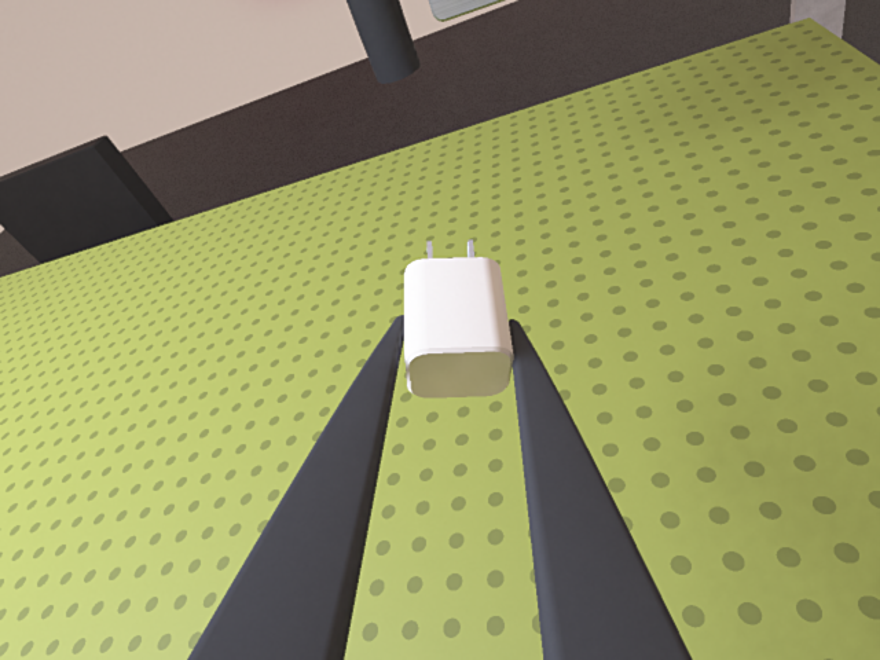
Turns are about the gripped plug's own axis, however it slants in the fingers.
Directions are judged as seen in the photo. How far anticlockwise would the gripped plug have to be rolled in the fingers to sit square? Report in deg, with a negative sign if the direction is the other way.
0
